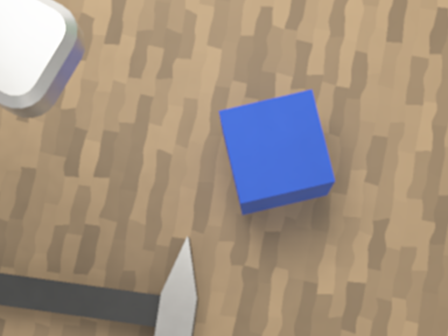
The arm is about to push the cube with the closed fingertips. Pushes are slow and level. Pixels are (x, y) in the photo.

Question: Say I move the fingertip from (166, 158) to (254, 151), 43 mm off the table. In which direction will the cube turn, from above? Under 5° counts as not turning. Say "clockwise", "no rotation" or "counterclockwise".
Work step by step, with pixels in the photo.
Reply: In the photo, it goes mostly right.
The center of mass is at (275, 155). Projected to the push's height, it's at (276, 150).
The push's line passes through the center of mass.
Pushing right, through the center of mass, slides it with almost no turn.
Answer: no rotation
